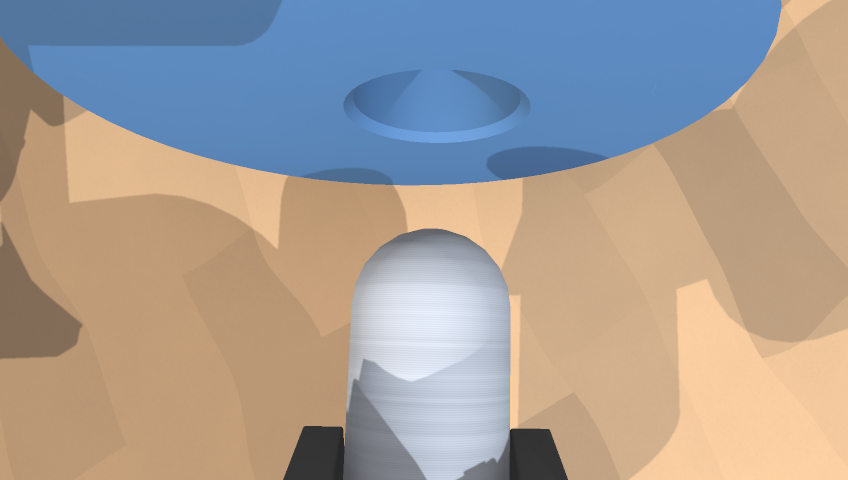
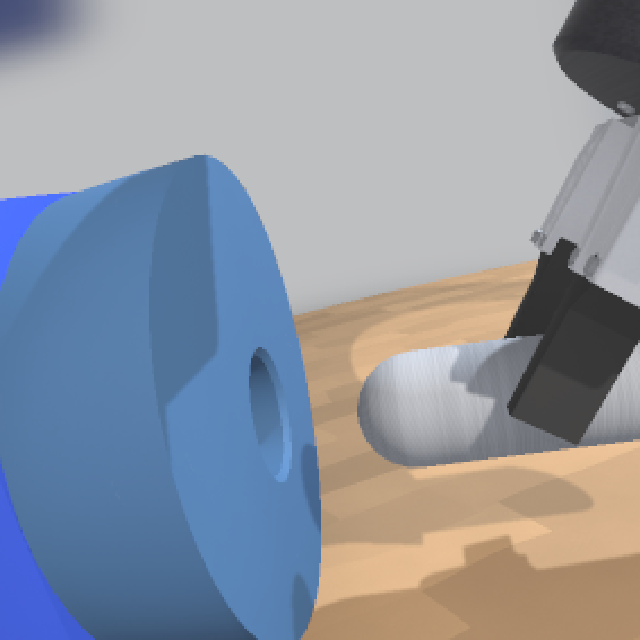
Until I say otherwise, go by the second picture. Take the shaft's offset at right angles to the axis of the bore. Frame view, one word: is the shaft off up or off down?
down

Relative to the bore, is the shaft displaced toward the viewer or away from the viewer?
Away from the viewer

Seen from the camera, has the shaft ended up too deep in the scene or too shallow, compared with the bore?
Too deep
